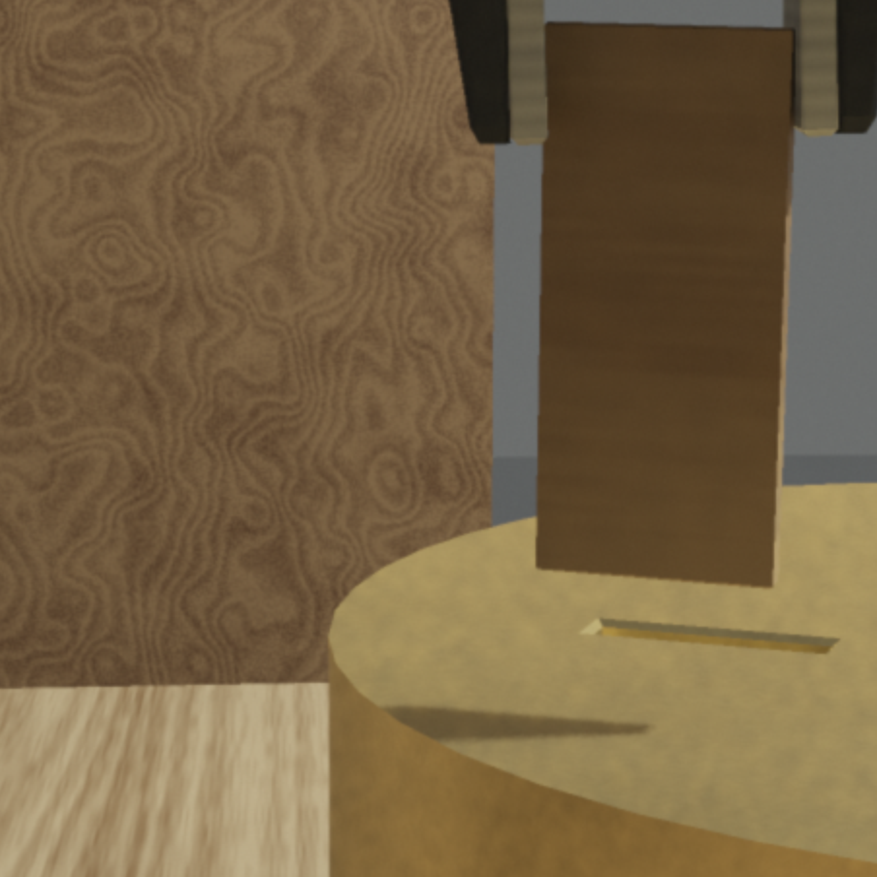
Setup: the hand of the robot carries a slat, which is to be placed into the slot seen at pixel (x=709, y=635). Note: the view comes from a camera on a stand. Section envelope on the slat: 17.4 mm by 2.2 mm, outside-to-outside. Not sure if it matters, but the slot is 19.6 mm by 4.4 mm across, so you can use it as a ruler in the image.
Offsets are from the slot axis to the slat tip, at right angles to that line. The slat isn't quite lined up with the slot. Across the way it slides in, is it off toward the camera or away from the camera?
toward

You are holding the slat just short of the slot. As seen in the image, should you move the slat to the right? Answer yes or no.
Yes

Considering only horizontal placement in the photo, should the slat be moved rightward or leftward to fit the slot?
It should be moved rightward.

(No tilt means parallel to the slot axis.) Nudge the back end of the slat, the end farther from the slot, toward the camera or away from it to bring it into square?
Away from it

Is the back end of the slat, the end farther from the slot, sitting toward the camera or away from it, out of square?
Toward the camera
